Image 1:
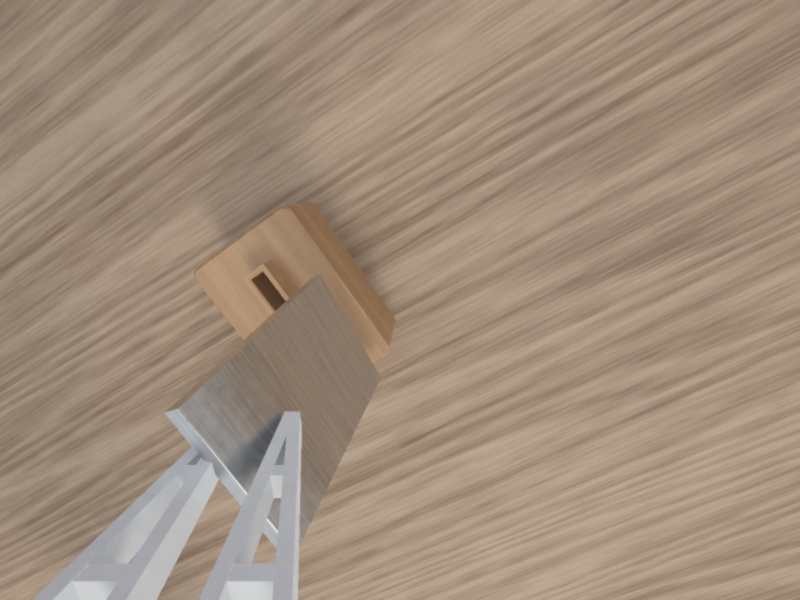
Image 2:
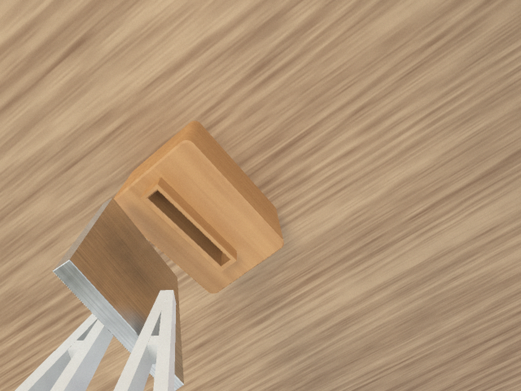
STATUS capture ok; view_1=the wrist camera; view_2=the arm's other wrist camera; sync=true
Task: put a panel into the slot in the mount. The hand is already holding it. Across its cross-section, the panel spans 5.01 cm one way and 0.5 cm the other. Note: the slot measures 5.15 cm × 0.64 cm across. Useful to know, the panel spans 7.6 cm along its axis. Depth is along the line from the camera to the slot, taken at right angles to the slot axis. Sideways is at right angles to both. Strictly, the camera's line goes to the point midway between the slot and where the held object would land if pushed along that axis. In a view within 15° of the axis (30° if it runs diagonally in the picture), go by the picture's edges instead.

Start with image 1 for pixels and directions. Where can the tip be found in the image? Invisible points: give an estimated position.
(347, 329)
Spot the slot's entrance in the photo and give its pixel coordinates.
(294, 326)
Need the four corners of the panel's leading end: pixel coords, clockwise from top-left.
(310, 278), (320, 274), (381, 377), (371, 379)
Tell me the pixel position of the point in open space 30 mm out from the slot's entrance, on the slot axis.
(268, 355)
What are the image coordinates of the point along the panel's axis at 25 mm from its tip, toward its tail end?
(321, 366)
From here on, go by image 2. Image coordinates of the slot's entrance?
(191, 231)
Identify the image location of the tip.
(142, 242)
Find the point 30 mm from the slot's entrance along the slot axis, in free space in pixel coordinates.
(183, 268)
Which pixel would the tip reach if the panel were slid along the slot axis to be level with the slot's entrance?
(144, 236)
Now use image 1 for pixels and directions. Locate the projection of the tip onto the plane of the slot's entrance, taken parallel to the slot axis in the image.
(349, 326)
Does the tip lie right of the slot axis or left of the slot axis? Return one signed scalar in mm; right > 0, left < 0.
23
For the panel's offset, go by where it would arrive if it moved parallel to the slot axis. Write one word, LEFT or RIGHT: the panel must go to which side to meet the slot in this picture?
LEFT
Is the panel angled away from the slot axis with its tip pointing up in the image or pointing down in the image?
up
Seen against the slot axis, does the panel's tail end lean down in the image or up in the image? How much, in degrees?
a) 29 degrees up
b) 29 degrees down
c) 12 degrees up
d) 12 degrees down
d
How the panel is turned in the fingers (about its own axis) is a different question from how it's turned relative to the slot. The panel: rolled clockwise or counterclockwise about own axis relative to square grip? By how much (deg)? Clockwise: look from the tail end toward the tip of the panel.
27 degrees counterclockwise
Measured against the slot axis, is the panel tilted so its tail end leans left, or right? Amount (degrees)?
12 degrees left
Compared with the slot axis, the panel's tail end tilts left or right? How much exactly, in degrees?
12 degrees left
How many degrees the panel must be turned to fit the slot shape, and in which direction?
8° counterclockwise
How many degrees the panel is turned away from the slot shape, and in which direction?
8° clockwise
